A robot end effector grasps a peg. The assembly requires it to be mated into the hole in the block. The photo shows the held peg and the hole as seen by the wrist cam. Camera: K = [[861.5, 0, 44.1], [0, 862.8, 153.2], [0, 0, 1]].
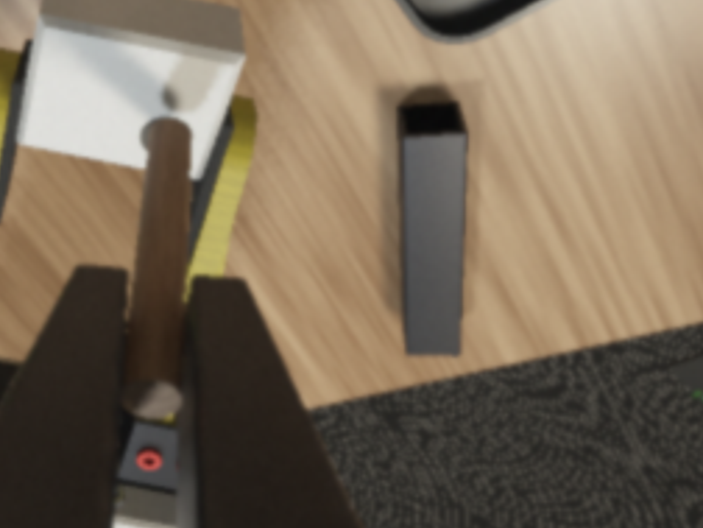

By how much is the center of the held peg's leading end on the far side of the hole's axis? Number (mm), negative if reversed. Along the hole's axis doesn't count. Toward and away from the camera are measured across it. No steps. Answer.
-5
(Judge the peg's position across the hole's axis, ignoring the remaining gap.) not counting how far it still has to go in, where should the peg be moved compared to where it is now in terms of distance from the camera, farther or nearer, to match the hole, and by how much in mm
farther, 5 mm
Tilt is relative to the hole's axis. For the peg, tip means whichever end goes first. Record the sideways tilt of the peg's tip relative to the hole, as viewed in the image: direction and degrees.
Right, 2°
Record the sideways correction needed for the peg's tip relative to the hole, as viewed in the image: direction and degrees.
Left, 2°
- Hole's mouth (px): (165, 137)
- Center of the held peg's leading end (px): (170, 135)
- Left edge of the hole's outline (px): (138, 137)
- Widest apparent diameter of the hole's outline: 54 px
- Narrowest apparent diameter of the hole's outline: 42 px
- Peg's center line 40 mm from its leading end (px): (155, 332)
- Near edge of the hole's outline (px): (165, 116)
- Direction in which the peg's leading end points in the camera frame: [0.16, -0.61, 0.77]
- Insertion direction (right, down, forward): [0.12, -0.62, 0.77]
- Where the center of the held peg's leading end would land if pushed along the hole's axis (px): (171, 114)
